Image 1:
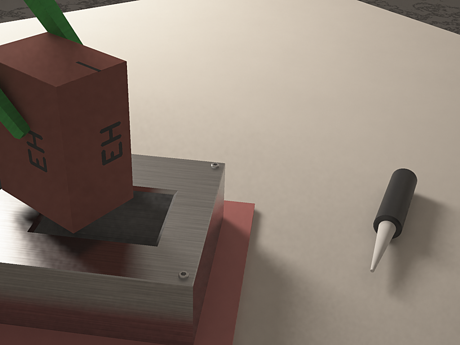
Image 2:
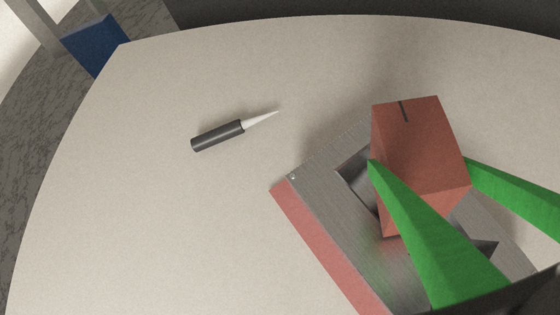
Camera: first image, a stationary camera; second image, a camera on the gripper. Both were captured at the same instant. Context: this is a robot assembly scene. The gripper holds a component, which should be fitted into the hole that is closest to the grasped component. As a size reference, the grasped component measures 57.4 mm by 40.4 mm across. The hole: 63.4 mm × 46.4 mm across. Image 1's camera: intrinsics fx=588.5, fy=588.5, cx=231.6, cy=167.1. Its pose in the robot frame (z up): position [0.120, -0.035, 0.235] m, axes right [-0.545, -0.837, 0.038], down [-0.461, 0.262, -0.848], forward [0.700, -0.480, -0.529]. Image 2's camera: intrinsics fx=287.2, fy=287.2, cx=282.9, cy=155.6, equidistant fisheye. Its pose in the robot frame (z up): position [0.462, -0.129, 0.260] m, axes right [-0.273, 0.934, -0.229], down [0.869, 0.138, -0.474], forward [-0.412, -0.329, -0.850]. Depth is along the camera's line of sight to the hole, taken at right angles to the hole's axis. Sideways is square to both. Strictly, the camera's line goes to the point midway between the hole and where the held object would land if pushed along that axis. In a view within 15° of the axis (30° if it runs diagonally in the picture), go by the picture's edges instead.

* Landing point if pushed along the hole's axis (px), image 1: (69, 205)
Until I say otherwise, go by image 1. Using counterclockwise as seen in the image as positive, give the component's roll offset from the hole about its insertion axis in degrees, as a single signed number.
-30
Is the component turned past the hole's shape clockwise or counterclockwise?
clockwise
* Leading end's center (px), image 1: (67, 194)
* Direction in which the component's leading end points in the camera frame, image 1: [-0.05, 0.85, 0.53]
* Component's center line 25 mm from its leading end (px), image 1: (62, 153)
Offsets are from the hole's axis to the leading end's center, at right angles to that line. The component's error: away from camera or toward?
Away from the camera.
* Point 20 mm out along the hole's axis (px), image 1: (104, 178)
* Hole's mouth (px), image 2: (383, 180)
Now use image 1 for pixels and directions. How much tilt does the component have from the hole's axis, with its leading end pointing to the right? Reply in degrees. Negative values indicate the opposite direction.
-1
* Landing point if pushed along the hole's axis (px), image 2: (400, 199)
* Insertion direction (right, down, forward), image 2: [0.23, 0.47, 0.85]
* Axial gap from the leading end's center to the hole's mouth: 7.8 mm
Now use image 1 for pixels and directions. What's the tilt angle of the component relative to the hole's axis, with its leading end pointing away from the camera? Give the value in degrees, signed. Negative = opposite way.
0
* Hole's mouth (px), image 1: (106, 209)
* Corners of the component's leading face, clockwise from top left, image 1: (2, 190), (63, 160), (133, 198), (73, 233)
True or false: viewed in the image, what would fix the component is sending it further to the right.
True
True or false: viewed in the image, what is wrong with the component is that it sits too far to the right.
False
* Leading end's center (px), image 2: (402, 195)
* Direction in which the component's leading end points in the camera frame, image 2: [0.24, 0.48, 0.84]
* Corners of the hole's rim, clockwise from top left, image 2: (336, 170), (378, 138), (430, 190), (387, 228)
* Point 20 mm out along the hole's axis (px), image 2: (385, 169)
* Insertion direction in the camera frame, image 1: [-0.04, 0.85, 0.53]
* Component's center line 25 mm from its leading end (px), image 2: (406, 182)
